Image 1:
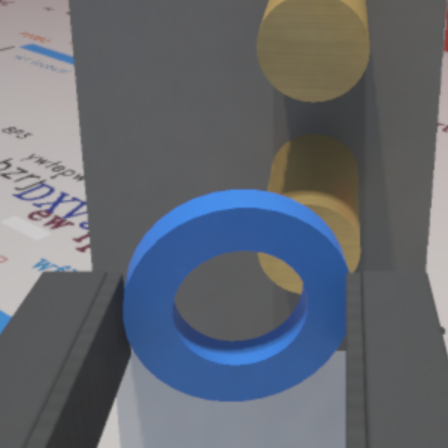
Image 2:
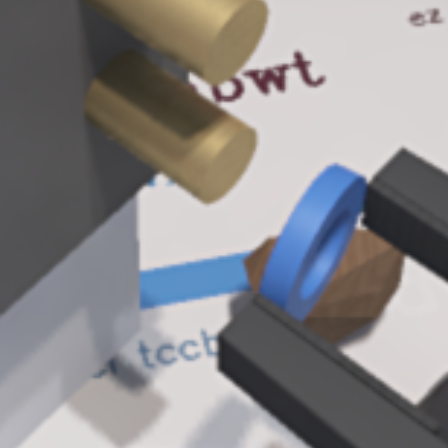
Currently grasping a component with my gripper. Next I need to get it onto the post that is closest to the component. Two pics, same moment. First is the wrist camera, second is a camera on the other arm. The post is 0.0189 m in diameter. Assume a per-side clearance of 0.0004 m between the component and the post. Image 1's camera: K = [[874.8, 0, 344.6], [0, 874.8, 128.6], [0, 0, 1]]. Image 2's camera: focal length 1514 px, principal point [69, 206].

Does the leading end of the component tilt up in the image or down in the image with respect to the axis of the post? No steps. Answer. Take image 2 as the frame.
Down

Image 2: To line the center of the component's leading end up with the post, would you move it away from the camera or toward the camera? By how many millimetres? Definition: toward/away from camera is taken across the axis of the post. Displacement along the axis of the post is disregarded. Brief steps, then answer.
Image 2: leading end at [298, 240], post at [229, 166]
Image 1: leading end at [238, 287], post at [308, 250]
Let g be the gap along the axis, d the offset away from image 2's camera, and s the offset downward in image 2
s ≈ 4.3 mm
In image 2 it looks 19.3 mm out along the axis: 0.93 g + 0.37 d = 19.3
In image 1 it looks -10.2 mm across the axis (right is positive): 0.55 d - 0.83 s = -10.2
Solving: g = 25.5 mm, d = -12.1 mm
Final answer: Away, 12.1 mm

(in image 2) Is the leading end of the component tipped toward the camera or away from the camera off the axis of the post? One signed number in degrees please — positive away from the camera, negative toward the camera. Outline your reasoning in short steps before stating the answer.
Leading end at [298, 240]
10 mm back along its center line: [344, 263]
If it were straight, that would be at [339, 268]
The difference has a component of 1.4 px away from the camera
At about 1.46 px/mm, that's 1.4 / 1.46 = 1.0 mm
Its tail end leans asin(1.0 / 10) = 6° that way, so its leading end points toward the camera
Final answer: -6

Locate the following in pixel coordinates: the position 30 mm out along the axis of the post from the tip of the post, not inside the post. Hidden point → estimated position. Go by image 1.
[301, 351]

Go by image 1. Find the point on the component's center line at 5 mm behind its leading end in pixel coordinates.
[240, 305]

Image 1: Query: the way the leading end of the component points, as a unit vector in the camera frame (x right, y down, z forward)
[-0.17, -0.39, 0.91]

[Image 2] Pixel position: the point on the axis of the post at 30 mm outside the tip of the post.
[344, 245]

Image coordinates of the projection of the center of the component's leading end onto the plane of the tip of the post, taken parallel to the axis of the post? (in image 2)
[199, 171]

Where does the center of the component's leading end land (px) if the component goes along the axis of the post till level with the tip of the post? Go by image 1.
[254, 209]
